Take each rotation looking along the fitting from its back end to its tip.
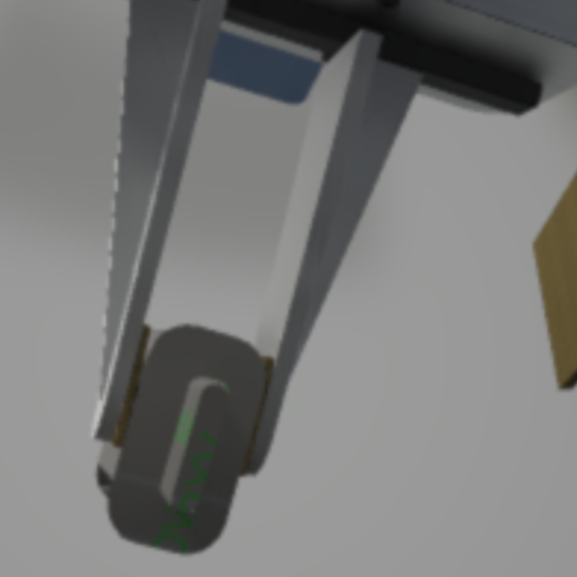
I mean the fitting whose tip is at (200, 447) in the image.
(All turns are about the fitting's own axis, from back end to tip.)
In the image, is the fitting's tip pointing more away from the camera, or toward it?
Toward
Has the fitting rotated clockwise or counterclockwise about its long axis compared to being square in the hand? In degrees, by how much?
Counterclockwise, 2°
